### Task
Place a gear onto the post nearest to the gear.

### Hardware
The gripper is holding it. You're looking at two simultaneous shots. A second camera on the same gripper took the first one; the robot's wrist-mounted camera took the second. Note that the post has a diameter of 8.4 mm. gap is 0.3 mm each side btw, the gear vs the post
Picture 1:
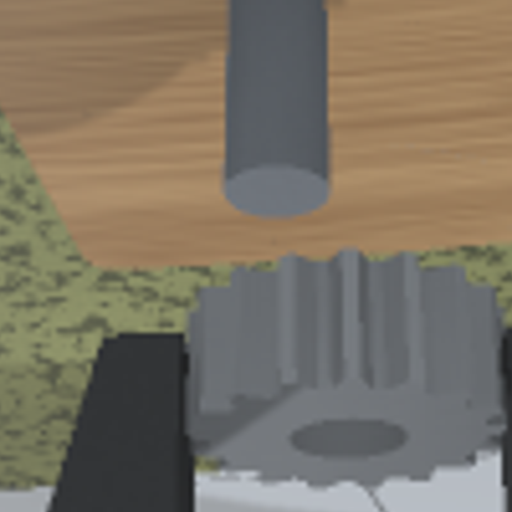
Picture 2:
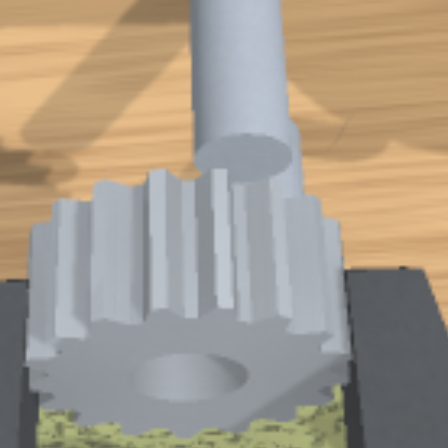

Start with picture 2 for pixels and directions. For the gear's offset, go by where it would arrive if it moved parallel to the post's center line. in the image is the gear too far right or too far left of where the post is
too far left
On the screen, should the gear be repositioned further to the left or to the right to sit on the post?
It should be repositioned further to the right.
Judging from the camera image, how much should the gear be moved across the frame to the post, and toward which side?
5.0 mm toward the right
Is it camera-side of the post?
Yes.
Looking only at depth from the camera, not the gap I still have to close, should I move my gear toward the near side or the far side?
Toward the far side.
